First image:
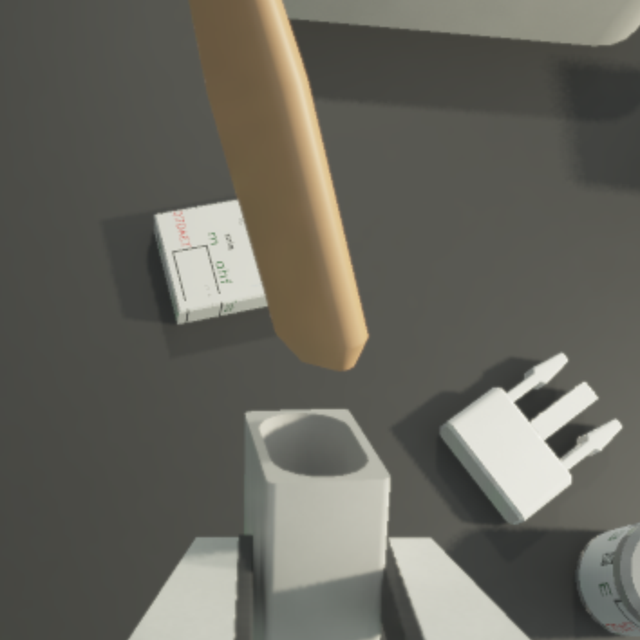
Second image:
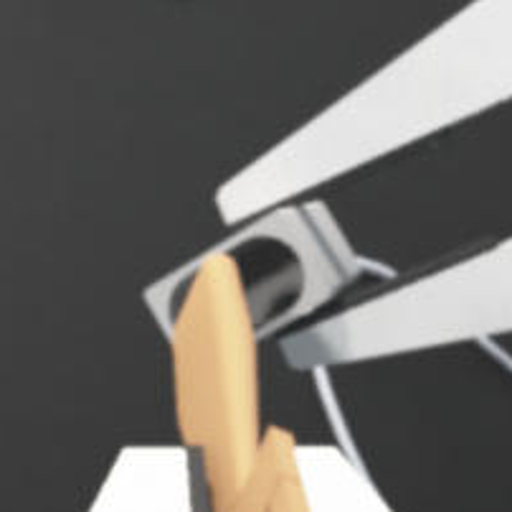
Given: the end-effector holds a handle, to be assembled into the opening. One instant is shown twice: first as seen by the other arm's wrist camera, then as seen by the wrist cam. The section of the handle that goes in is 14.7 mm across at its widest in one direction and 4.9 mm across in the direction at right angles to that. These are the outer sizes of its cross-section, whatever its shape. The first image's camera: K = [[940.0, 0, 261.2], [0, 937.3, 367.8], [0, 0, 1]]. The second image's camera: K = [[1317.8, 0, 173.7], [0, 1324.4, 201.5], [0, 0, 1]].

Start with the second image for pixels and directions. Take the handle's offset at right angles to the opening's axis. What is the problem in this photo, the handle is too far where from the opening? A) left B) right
A
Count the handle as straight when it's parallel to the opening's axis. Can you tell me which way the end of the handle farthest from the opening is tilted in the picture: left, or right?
Right
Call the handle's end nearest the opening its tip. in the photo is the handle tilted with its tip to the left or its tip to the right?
left
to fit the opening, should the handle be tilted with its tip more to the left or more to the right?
right
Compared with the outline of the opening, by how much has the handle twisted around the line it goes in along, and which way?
Anticlockwise, 34°.
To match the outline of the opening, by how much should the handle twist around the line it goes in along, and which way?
Clockwise, 34°.
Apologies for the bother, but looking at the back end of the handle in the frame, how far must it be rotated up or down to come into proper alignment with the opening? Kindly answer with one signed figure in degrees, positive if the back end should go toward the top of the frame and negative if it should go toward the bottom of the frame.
+10°
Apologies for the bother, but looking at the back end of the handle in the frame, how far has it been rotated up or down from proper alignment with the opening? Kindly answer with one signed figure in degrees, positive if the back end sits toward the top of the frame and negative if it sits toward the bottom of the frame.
-10°
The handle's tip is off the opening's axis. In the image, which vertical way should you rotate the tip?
Down
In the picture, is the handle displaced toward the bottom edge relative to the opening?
No
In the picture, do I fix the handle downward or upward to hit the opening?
Fix it downward in the picture.
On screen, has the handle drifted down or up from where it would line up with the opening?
Up
